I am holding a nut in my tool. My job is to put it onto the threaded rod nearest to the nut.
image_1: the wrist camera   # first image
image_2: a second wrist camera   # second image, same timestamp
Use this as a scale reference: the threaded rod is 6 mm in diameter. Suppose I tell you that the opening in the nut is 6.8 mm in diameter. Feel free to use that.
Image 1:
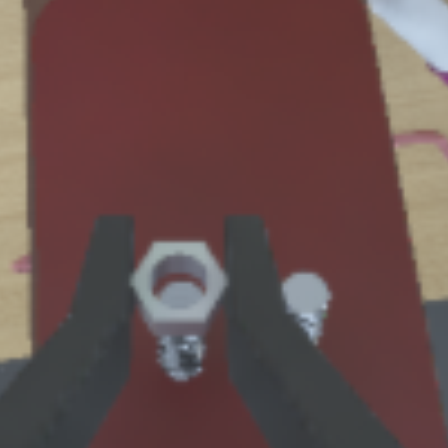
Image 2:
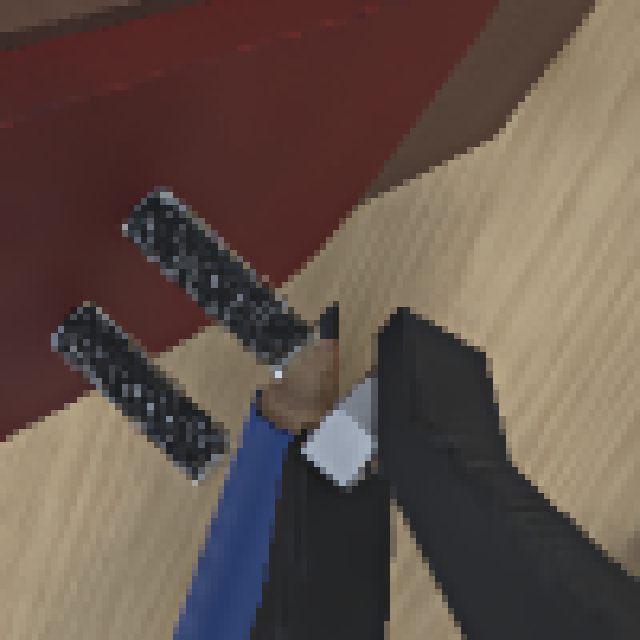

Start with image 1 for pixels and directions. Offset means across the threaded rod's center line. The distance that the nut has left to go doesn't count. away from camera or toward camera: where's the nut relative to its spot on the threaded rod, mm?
toward camera, 2 mm
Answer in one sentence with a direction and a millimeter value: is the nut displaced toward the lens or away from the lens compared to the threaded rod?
It is displaced 2 mm toward the lens.
